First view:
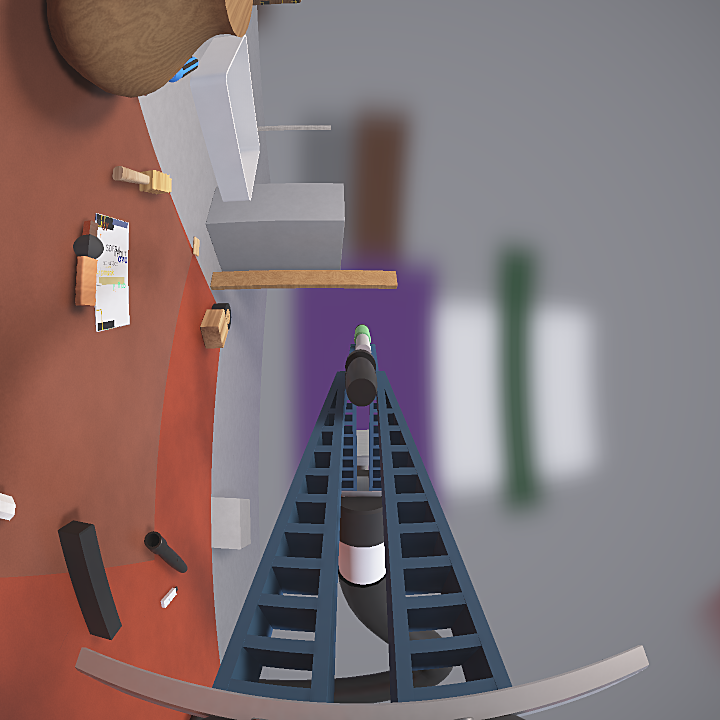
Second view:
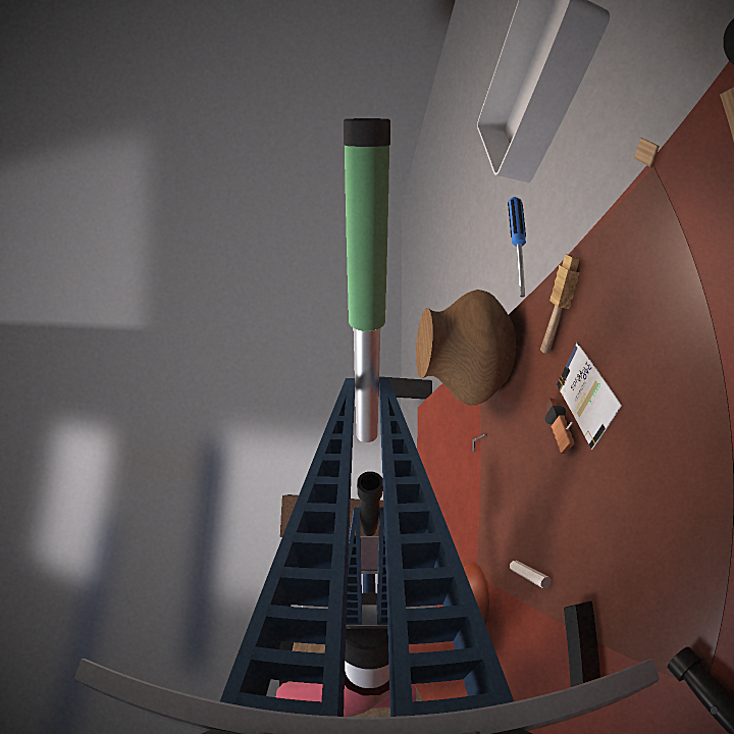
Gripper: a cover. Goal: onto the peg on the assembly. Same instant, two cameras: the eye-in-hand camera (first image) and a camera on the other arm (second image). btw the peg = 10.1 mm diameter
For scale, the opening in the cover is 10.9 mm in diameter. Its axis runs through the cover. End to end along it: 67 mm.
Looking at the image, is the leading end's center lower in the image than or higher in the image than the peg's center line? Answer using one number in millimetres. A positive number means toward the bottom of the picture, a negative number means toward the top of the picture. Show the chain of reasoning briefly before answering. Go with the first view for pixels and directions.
Leading end at [360, 363], peg at [363, 352]
Gap along the axis ≈ 42.2 mm
Pushed straight on, it lands at [360, 351]
Its miss has a component of 1.3 px toward the top of the picture
Scale that way ≈ 1.58 px/mm
Offset = 1.3 / 1.58 = 0.8 mm
Final answer: -0.8
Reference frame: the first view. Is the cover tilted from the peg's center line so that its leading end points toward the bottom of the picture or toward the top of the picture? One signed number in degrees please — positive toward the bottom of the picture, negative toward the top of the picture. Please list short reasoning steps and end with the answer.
Leading end at [360, 363]
50 mm back along its center line: [361, 382]
If it were straight, that would be at [360, 388]
The difference has a component of 5.7 px toward the top of the picture
At about 2.55 px/mm, that's 5.7 / 2.55 = 2.2 mm
Its tail end leans asin(2.2 / 50) = 3° that way, so its leading end points toward the bottom of the picture
Final answer: +3
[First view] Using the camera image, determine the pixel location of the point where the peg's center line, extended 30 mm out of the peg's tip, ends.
[363, 360]
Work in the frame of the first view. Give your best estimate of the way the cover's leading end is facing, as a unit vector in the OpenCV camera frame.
[0.00, -0.13, 0.99]
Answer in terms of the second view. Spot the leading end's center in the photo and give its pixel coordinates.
[370, 482]
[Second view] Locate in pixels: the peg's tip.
[366, 434]
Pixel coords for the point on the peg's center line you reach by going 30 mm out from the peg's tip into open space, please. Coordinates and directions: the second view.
[366, 470]
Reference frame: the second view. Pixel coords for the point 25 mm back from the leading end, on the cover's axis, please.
[369, 502]
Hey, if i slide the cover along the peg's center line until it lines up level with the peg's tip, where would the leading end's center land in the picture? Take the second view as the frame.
[370, 433]
